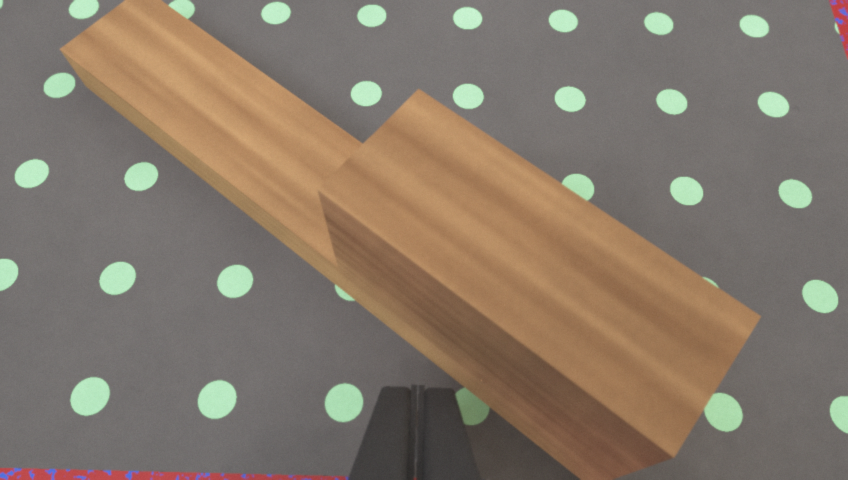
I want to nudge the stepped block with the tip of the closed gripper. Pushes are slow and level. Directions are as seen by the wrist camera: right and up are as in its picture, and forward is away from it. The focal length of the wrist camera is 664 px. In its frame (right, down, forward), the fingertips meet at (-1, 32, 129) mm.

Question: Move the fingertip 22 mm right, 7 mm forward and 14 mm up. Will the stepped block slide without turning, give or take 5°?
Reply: No

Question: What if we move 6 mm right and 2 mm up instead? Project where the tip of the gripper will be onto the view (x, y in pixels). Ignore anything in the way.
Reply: (447, 395)

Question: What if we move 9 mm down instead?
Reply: (417, 452)
